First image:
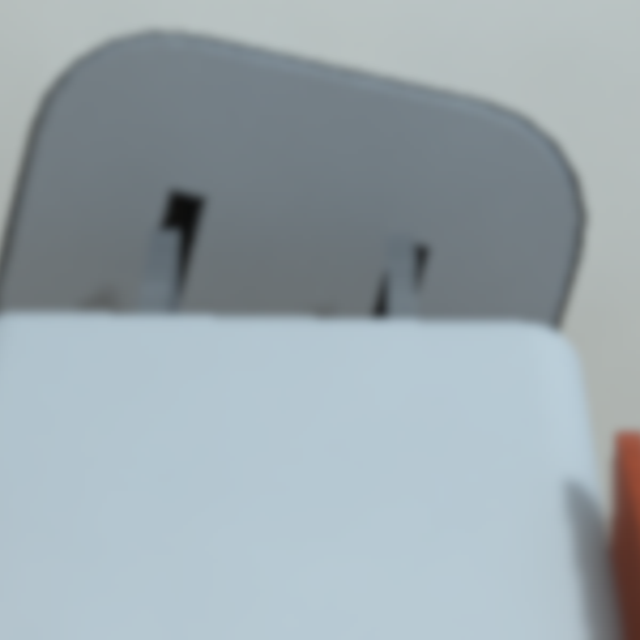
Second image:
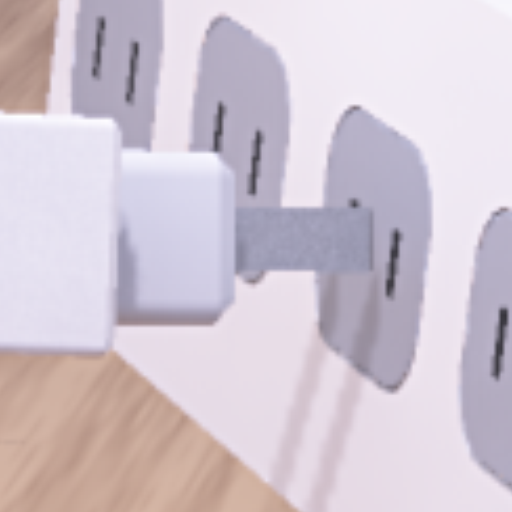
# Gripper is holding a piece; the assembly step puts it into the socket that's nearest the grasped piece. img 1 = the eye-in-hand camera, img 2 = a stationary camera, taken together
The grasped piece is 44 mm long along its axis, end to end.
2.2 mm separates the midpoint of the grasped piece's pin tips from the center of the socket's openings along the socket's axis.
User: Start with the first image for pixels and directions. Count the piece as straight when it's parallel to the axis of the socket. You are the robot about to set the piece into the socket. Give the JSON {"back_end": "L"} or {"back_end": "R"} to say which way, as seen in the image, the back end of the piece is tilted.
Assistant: {"back_end": "L"}
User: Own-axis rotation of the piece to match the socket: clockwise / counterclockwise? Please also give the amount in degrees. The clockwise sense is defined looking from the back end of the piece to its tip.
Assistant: clockwise, 14°
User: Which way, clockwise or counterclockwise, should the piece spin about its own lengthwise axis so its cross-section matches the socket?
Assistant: clockwise
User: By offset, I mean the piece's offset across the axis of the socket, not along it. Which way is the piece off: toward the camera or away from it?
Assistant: Toward the camera, 0.7 mm.
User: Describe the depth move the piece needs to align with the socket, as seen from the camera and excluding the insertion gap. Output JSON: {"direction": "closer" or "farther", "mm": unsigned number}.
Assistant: {"direction": "farther", "mm": 0.7}
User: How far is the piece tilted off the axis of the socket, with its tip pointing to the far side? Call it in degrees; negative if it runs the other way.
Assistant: -2
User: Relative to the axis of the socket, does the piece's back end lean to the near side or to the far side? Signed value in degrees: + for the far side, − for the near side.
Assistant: 2
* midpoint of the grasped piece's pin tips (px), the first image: [282, 280]
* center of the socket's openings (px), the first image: [285, 273]
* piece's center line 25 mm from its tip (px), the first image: [265, 568]
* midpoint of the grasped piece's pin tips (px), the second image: [350, 240]
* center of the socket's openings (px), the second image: [371, 248]
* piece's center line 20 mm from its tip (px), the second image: [159, 238]
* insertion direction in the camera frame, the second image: [0.94, 0.02, 0.35]
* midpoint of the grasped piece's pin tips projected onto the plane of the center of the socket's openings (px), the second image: [371, 241]
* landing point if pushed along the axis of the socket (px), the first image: [282, 261]
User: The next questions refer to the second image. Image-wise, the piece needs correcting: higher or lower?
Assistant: Lower
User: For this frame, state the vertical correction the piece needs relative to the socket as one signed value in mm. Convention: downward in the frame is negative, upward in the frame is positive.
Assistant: -0.7 mm
